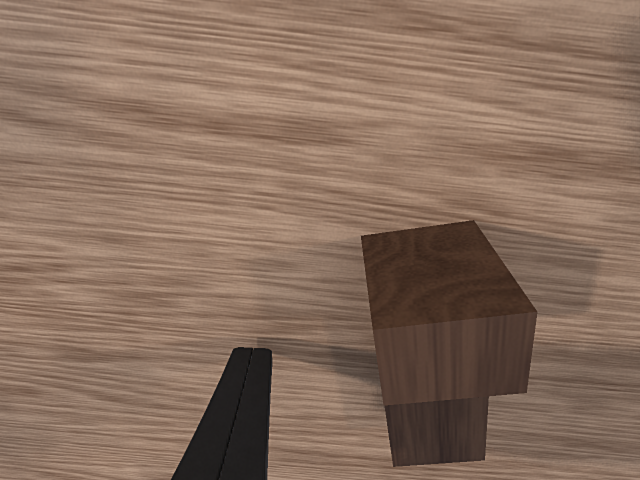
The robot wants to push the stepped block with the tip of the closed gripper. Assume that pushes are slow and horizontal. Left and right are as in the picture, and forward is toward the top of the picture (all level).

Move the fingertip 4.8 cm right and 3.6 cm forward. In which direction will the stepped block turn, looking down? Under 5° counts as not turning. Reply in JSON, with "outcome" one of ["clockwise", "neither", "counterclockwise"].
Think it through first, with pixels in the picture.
The push goes from [253, 353] to [417, 261].
In the picture, it goes mostly right.
The center of mass is at [431, 352]. Projected to the push's height, it's at [425, 333].
The push's line passes above the center of mass.
Pushing right, above the center of mass, turns it clockwise.
Answer: {"outcome": "clockwise"}
